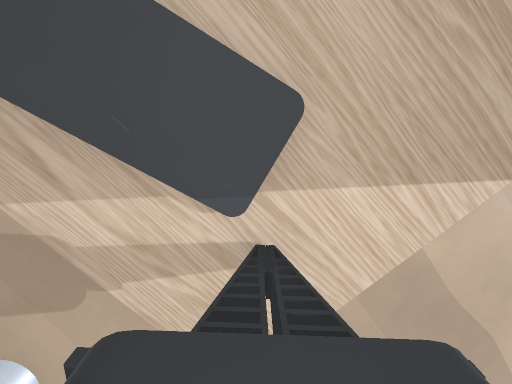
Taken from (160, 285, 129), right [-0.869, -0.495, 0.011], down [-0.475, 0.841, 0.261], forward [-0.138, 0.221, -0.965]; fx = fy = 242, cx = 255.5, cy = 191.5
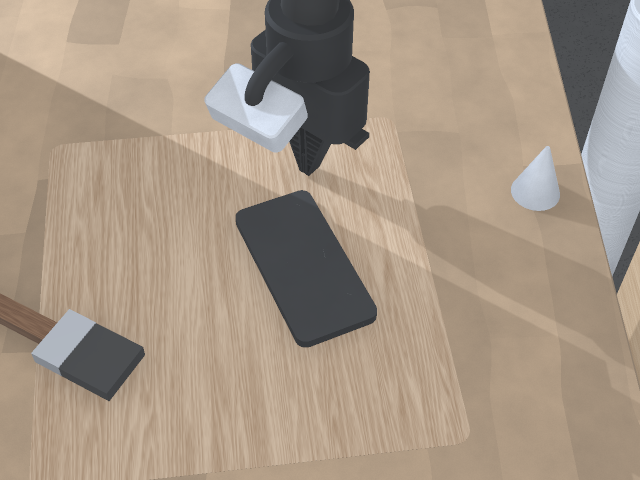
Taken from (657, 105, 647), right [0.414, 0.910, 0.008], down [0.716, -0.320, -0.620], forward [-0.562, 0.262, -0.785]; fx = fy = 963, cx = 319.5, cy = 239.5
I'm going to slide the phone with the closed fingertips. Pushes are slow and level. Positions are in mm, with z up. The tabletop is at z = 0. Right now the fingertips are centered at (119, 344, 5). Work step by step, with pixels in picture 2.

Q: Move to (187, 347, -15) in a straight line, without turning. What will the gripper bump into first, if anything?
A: Path of the gripper's tip: (309, 168) to (344, 234)
Height above the table: 5 mm to -15 mm
After 16 mm, a finger hits the table at (312, 188).
Answer: The table
